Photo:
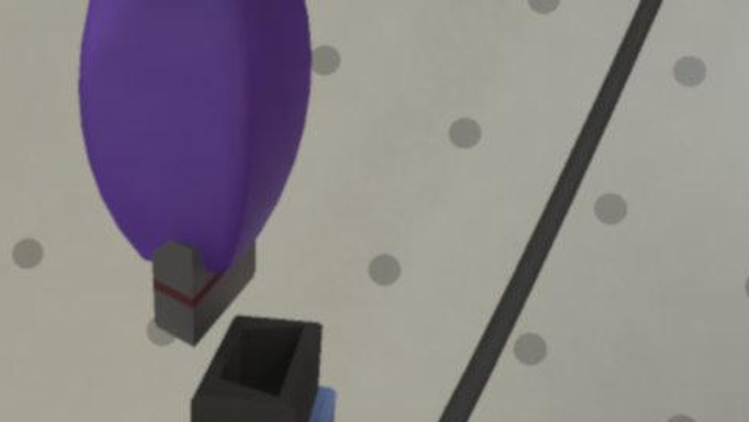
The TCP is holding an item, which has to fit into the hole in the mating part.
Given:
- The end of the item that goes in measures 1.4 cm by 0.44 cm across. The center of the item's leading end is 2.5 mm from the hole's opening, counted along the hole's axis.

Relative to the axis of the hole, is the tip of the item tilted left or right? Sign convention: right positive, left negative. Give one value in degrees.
1

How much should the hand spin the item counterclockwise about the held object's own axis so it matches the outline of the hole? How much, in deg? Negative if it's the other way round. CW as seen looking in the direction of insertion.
11

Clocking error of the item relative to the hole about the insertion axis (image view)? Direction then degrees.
CW 11 deg

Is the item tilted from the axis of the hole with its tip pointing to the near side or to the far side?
Far side

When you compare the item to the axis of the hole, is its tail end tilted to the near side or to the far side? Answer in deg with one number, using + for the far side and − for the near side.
-7

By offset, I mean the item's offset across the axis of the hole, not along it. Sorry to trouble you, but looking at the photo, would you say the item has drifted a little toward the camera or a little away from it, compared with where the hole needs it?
away
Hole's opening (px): x=261, y=355
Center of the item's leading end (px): x=202, y=306
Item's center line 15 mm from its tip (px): x=199, y=134
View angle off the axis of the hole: 67 degrees
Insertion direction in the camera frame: [-0.02, 0.88, 0.47]
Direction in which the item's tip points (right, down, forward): [0.01, 0.82, 0.57]
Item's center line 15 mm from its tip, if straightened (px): x=205, y=127
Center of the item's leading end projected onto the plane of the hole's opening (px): x=202, y=334
